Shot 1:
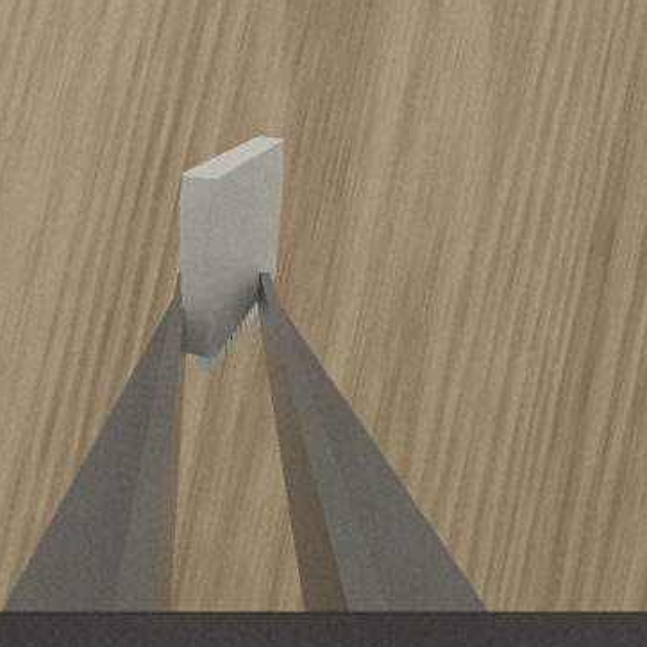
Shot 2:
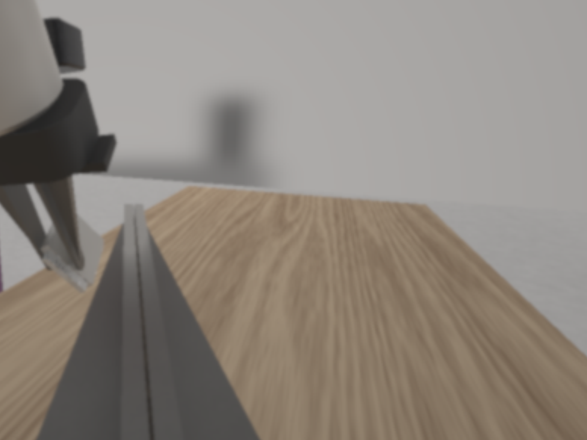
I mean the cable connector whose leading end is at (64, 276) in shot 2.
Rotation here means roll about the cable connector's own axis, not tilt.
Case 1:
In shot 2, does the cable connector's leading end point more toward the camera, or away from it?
toward
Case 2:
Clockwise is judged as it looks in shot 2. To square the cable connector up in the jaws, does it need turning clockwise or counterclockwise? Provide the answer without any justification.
clockwise
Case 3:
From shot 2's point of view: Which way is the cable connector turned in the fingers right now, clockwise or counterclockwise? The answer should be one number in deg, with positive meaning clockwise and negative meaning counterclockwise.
-26
